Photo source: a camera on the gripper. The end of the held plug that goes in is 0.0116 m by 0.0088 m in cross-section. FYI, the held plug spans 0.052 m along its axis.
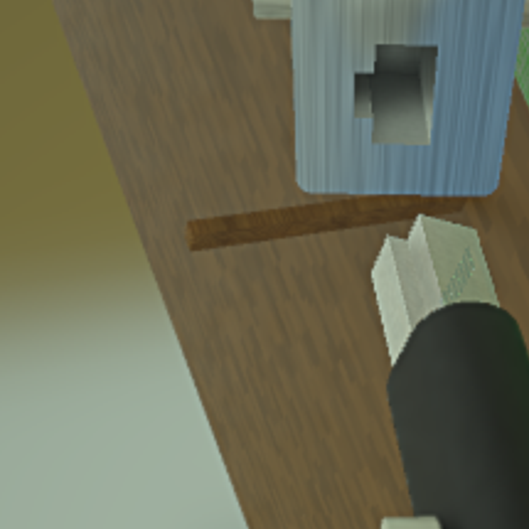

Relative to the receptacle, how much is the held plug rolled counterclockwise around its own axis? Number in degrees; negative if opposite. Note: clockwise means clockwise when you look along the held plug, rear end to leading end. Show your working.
Across its leading end, its midline runs from (388, 255) to (461, 273)
Matched to the receptacle, that would run from (385, 266) to (465, 262)
So it's rolled about 19° clockwise
Answer: -19
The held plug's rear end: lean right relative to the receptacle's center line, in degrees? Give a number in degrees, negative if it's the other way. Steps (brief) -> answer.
Leading end at (425, 264)
30 mm back along its center line: (482, 473)
If it were straight, that would be at (453, 476)
The difference has a component of 29.2 px right
At about 10.6 px/mm, that's 29.2 / 10.6 = 2.8 mm
Its rear end leans asin(2.8 / 30) = 5° that way, so its leading end points left
Answer: 5
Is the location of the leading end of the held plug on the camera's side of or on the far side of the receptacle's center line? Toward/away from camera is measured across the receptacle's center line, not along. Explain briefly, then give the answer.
Leading end at (425, 264), receptacle at (403, 96)
Gap along the axis ≈ 23.2 mm
Pushed straight in, it lands at (408, 135)
Its miss has a component of 39.0 px away from the camera
Scale that way ≈ 7.96 px/mm
Offset = 39.0 / 7.96 = 4.9 mm
Answer: far side
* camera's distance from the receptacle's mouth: 14.1 cm
